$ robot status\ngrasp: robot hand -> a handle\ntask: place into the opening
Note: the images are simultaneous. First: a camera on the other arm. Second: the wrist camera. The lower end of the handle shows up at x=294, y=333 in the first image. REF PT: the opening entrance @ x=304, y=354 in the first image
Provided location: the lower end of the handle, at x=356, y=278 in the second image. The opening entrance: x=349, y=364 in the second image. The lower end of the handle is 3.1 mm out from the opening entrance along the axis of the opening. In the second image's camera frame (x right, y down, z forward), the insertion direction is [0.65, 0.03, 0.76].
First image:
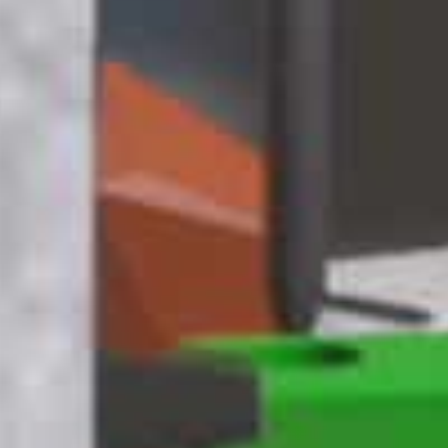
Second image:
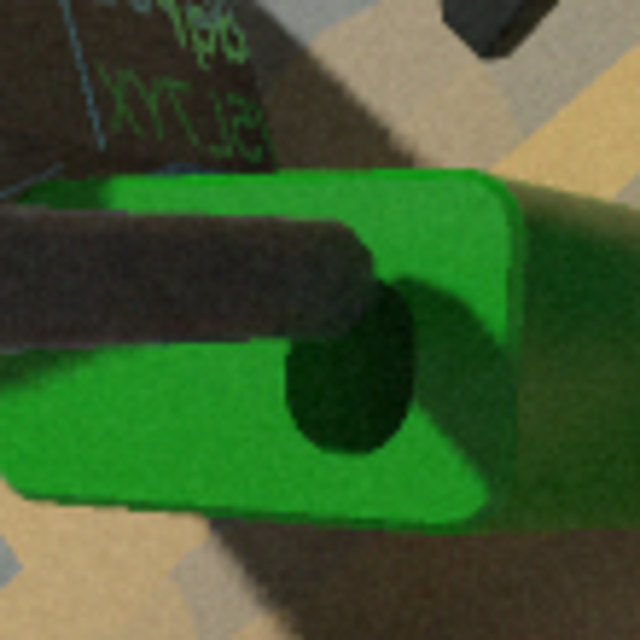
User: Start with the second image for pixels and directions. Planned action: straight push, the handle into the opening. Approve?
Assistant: Not yet. Tilt the handle's rear end 4 deg toward the top of the picture, pivoting on its leading end. Shift the handle 0.62 cm toward the bottom of the picture. Then push it straight in.
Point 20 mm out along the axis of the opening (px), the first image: x=302, y=136
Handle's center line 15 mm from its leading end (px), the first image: x=294, y=161
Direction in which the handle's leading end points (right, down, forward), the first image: [0.00, 0.98, 0.20]
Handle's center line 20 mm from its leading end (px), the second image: x=202, y=278
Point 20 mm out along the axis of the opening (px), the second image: x=205, y=352
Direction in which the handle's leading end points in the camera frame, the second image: [0.67, -0.04, 0.74]
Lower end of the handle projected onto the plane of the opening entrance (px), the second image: x=376, y=281
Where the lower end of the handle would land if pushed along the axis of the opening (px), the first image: x=294, y=367
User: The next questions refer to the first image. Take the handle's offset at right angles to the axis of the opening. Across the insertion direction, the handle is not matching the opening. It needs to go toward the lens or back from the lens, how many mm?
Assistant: Back from the lens, 6.3 mm.
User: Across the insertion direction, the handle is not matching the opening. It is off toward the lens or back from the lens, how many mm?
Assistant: Toward the lens, 6.3 mm.
